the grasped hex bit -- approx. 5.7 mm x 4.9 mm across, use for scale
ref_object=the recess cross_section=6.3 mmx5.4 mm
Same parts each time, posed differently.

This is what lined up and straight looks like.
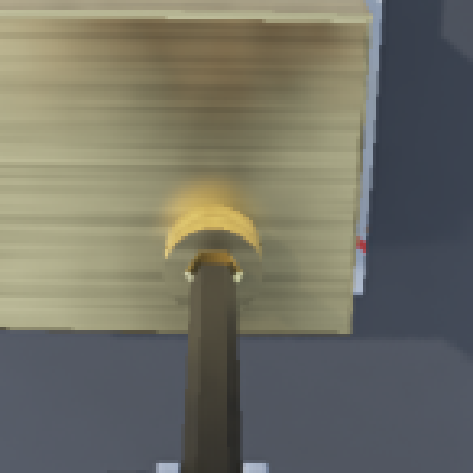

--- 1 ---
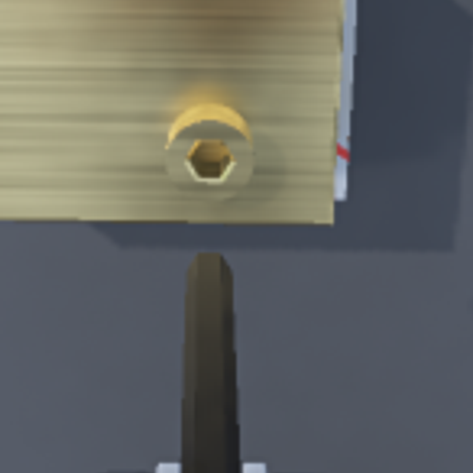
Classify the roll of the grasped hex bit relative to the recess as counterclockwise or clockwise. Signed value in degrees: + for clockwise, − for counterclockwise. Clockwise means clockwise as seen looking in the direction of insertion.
-2

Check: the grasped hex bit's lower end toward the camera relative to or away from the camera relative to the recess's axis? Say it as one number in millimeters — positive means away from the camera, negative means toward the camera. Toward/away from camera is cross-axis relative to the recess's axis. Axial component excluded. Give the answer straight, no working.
4.7

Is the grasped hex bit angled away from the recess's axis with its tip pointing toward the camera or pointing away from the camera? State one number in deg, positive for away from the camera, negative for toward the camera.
-2

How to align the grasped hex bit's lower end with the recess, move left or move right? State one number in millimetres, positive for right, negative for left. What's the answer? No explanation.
-0.2

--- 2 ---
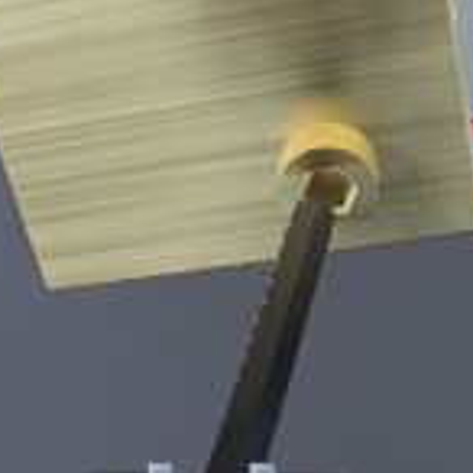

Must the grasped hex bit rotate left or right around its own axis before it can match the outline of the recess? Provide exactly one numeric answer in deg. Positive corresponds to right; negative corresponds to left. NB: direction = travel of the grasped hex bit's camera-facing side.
-1

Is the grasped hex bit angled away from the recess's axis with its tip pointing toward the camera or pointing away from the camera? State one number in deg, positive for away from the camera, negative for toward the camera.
-8

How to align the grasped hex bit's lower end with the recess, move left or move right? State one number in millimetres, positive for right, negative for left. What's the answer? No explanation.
1.5

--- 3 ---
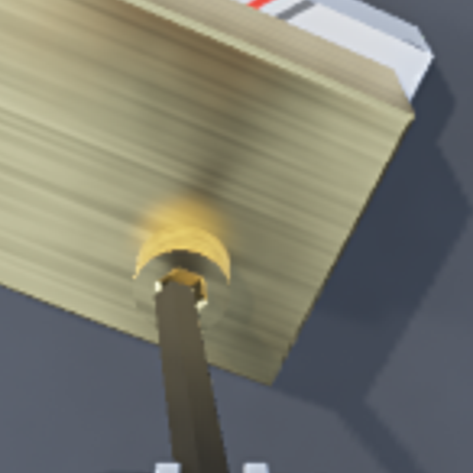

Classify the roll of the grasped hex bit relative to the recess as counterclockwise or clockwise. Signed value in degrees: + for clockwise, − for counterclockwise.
-4

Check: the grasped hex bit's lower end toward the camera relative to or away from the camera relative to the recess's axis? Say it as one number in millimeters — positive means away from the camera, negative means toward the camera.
-1.4

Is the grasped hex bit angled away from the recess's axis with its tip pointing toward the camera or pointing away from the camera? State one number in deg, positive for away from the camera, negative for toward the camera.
5

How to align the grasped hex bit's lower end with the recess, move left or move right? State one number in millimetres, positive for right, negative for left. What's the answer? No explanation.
0.7

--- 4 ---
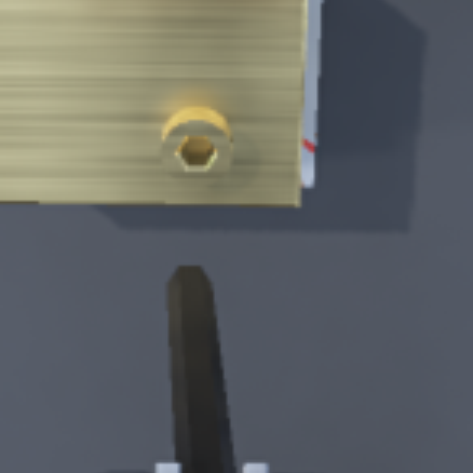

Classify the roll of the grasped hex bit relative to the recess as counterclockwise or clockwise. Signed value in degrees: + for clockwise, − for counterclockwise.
0

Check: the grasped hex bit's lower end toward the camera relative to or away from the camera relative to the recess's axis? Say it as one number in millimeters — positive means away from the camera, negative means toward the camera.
-5.2

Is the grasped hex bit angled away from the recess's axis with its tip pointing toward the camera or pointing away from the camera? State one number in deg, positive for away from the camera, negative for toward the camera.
1

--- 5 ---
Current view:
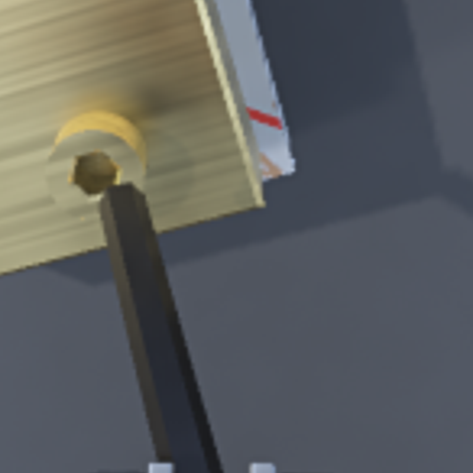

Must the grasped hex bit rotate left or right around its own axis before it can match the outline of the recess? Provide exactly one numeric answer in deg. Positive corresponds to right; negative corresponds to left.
-9

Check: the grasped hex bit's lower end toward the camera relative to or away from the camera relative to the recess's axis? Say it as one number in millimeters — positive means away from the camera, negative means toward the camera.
-2.3

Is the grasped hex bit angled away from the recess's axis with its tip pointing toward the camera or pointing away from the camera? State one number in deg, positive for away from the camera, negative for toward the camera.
-13

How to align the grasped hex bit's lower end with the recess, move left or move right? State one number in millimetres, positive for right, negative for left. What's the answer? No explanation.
-3.8

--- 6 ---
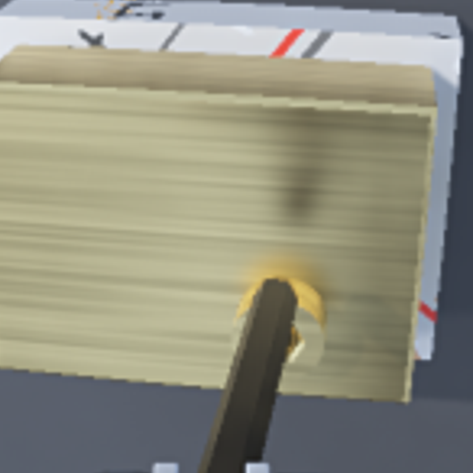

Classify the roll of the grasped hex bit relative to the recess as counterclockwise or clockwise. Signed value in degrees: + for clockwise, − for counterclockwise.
0

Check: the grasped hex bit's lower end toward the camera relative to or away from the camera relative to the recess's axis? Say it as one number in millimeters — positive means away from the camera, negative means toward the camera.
-10.6

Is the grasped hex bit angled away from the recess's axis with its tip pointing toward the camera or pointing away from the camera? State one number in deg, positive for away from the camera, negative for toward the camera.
1

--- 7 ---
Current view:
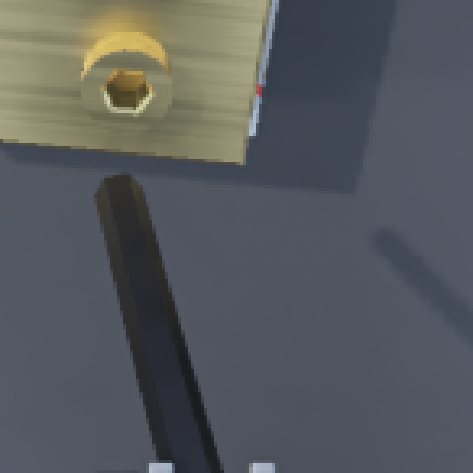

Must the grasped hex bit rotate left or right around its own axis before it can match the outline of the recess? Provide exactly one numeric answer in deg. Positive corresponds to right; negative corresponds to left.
13

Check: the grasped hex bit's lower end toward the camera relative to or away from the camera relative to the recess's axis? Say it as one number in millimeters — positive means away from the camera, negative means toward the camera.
1.2

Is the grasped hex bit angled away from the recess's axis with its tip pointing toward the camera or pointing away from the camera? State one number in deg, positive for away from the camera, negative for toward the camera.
-13

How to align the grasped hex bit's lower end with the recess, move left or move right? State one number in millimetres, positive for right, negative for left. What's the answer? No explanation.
0.9
